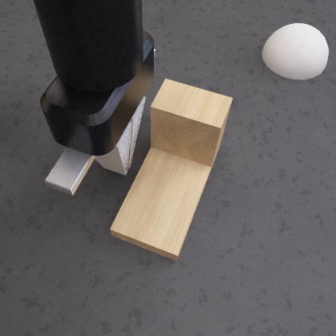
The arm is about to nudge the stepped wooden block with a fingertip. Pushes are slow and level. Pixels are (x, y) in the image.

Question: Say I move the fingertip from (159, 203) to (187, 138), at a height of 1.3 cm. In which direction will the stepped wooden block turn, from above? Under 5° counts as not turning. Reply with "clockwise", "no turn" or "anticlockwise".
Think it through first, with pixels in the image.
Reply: In the image, it goes mostly up.
The center of mass is at (179, 153). Projected to the push's height, it's at (179, 158).
The push's line passes through the center of mass.
Pushing up, through the center of mass, slides it with almost no turn.
Answer: no turn
